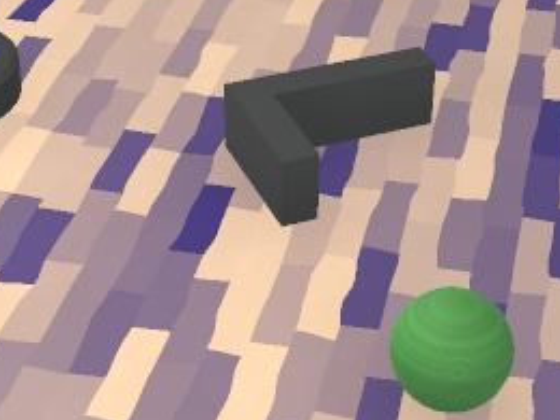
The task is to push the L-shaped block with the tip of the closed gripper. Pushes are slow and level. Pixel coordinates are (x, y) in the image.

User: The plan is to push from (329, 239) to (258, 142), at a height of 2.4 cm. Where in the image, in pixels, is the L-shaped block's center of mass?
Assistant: (312, 122)

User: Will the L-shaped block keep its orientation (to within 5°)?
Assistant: No.
